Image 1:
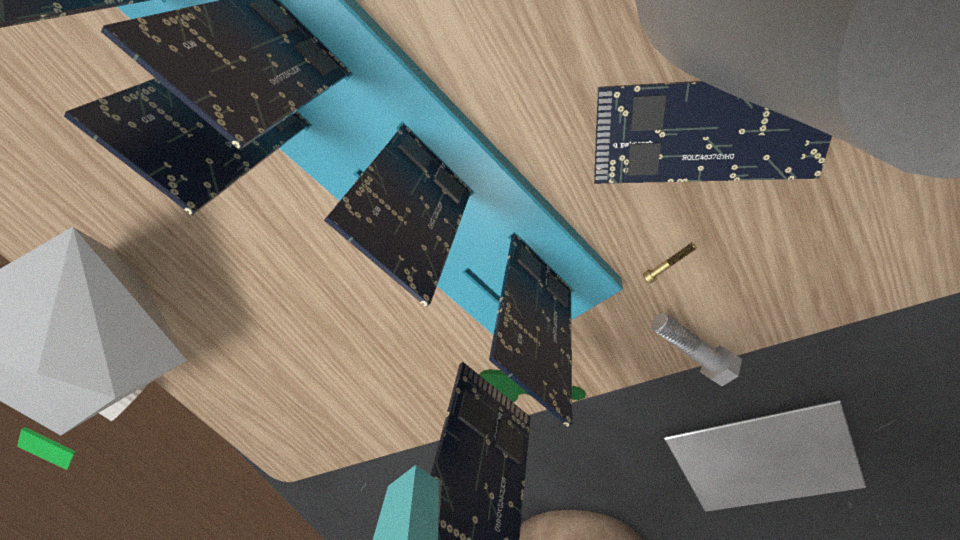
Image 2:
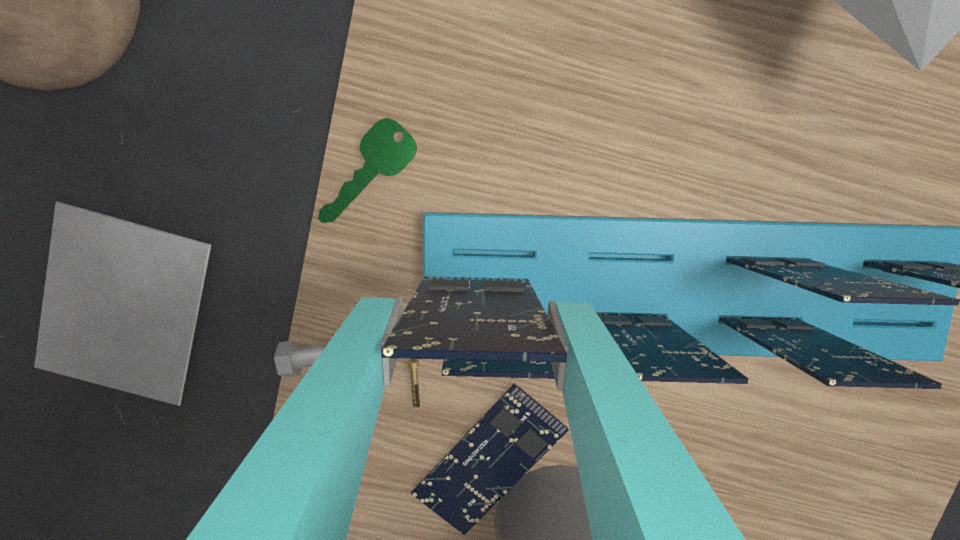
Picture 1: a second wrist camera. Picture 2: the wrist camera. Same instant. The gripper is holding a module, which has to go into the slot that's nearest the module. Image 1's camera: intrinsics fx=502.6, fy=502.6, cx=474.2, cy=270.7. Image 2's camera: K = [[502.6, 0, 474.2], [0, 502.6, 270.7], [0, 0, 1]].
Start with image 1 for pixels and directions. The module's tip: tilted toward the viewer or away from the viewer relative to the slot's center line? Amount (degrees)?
1 deg toward
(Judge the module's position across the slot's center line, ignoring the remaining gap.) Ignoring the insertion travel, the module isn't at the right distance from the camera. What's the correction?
Bring it closer to the camera.
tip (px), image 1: (496, 390)
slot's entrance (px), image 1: (495, 296)
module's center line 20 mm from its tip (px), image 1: (486, 446)
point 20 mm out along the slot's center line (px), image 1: (488, 332)
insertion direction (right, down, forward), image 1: [0.15, -0.56, 0.81]
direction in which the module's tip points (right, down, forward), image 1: [0.16, -0.57, 0.80]
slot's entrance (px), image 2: (493, 254)
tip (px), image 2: (476, 280)
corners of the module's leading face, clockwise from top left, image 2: (424, 276), (528, 278), (527, 283), (424, 281)
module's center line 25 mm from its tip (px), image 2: (475, 299)
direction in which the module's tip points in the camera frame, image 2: [0.01, -0.17, 0.99]
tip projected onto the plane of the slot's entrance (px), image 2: (476, 256)
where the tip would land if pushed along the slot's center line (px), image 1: (509, 306)
